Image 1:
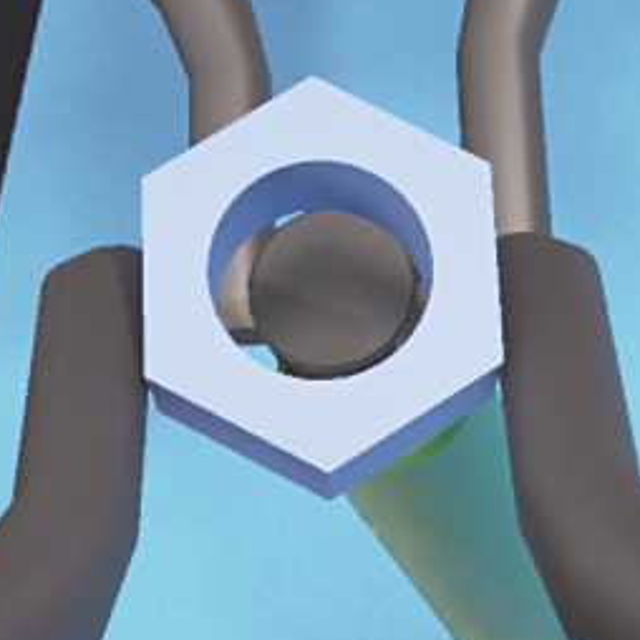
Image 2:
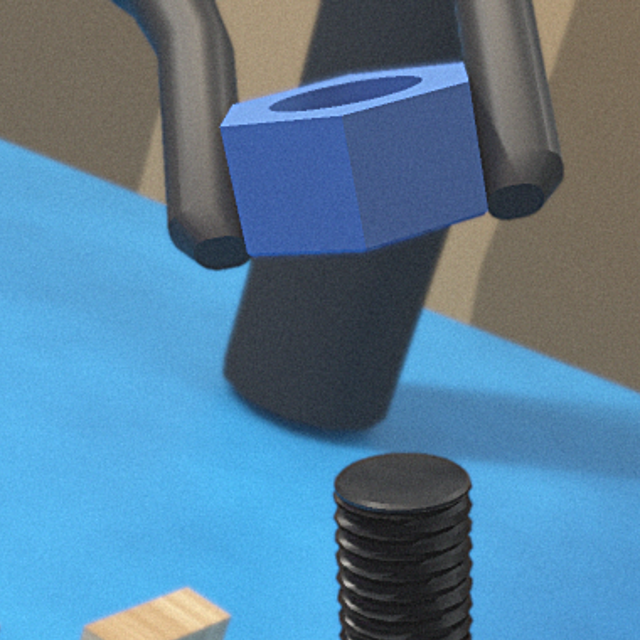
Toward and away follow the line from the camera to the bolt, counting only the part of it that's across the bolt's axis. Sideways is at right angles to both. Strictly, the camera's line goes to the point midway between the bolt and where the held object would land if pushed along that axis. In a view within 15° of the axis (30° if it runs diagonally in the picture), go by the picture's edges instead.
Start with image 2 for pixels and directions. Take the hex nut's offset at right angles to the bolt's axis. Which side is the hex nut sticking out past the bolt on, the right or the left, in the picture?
left
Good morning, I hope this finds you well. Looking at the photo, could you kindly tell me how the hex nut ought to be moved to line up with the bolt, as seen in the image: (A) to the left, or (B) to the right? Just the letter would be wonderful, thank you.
B
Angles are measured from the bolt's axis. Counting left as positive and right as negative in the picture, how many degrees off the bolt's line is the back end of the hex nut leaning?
9°
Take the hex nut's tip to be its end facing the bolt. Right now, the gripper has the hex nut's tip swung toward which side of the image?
Right
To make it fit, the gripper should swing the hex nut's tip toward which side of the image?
Left
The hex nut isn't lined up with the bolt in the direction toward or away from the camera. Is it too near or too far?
Too far
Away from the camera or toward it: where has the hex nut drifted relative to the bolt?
Away from it
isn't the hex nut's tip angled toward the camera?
yes
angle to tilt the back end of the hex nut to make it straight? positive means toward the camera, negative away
+3°
